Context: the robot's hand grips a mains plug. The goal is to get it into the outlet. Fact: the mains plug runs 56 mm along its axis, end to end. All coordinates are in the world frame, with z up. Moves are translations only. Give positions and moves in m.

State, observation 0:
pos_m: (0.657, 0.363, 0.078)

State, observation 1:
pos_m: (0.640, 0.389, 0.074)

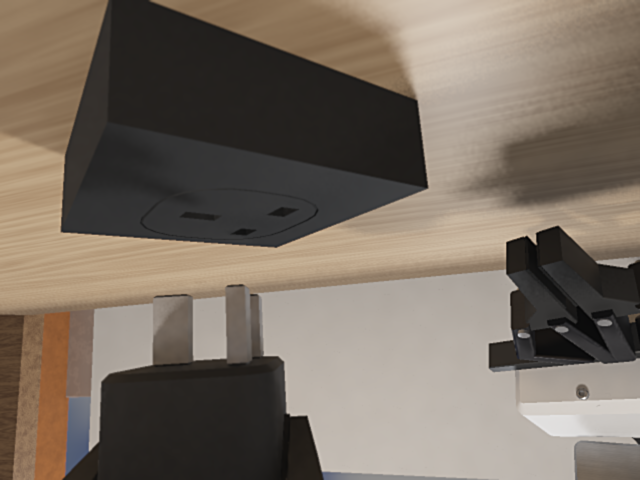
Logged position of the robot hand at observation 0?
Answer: (0.657, 0.363, 0.078)
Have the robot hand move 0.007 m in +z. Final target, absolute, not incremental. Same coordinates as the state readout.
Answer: (0.640, 0.389, 0.081)
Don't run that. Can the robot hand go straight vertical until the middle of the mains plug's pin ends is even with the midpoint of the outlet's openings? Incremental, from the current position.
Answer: (0.000, 0.000, -0.019)
